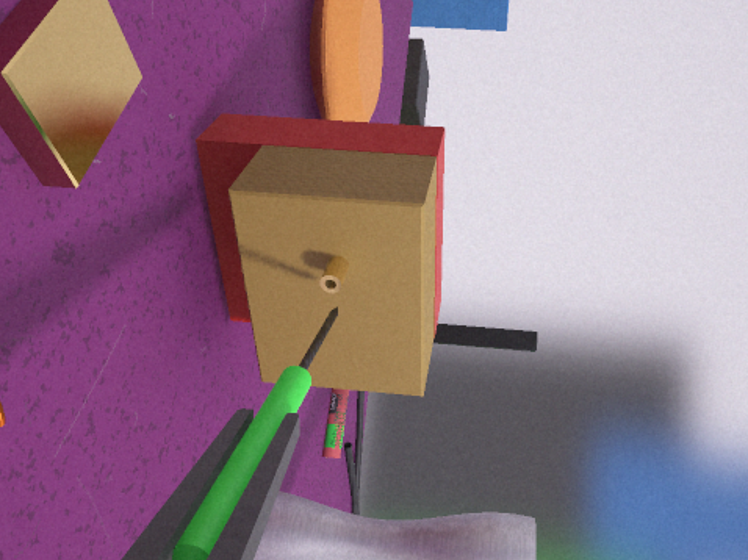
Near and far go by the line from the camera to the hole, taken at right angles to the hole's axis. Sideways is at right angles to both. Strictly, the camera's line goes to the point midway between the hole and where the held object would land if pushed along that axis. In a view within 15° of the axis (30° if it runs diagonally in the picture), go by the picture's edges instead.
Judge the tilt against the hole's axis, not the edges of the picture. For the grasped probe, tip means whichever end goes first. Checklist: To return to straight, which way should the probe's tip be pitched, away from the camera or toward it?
The tip should be pitched 9° toward the camera.
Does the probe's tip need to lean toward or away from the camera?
It needs to lean toward the camera.
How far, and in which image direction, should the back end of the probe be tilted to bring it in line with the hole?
5° to the right
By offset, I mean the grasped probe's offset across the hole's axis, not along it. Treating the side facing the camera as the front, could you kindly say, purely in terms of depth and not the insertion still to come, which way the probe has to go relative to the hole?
Toward the front
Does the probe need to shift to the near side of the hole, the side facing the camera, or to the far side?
near
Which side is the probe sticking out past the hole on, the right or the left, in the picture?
right
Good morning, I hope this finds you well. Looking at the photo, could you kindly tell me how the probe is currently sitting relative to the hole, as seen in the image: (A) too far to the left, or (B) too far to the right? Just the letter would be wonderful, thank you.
B
